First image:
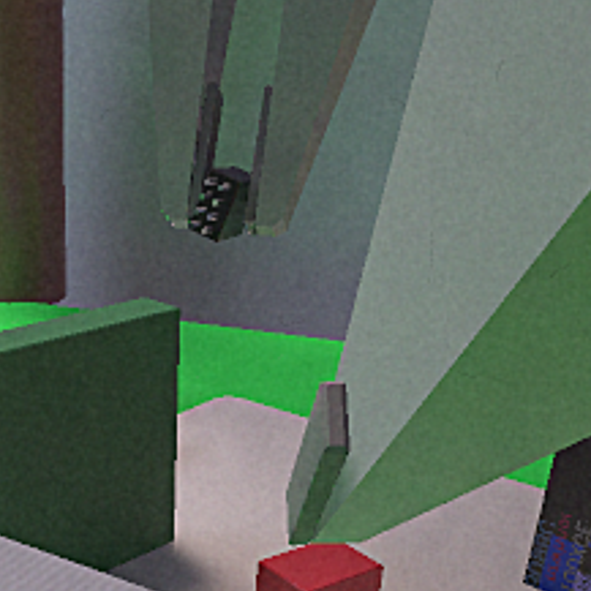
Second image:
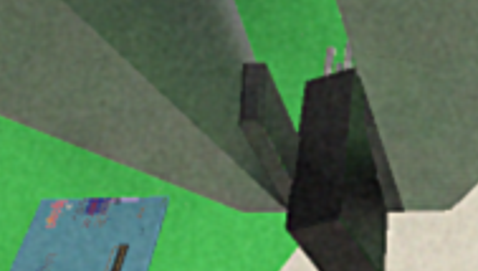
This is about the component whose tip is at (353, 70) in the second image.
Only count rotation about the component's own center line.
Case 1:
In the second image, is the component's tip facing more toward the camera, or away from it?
Away
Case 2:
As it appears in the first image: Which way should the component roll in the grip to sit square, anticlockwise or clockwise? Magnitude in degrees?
Anticlockwise, 18.7 deg
